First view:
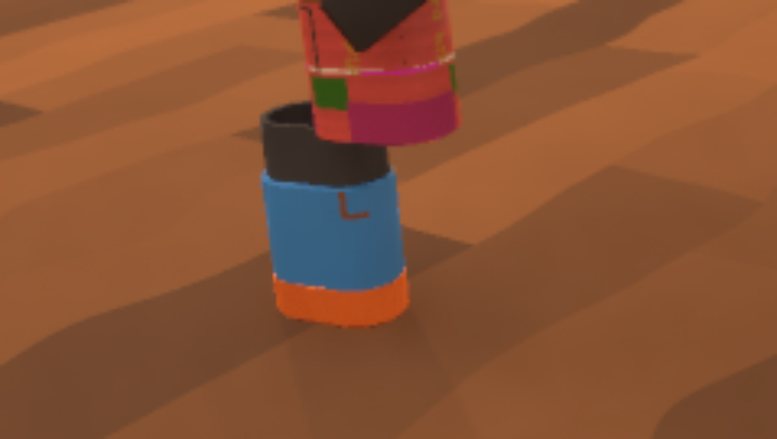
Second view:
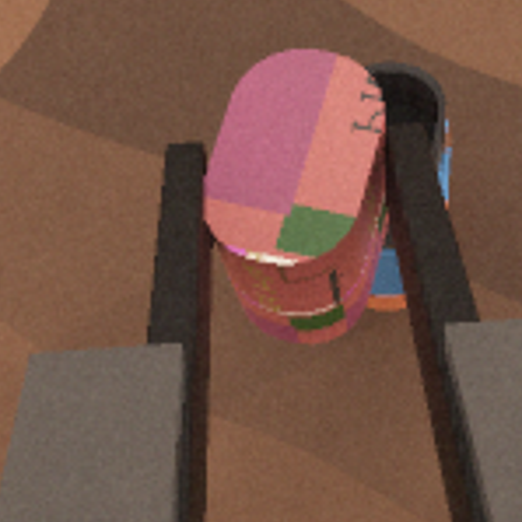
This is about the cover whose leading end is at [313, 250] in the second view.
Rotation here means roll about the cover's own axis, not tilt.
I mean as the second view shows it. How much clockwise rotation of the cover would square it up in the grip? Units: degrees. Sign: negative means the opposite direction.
-20

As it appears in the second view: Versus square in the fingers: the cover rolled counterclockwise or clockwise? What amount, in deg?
20° clockwise
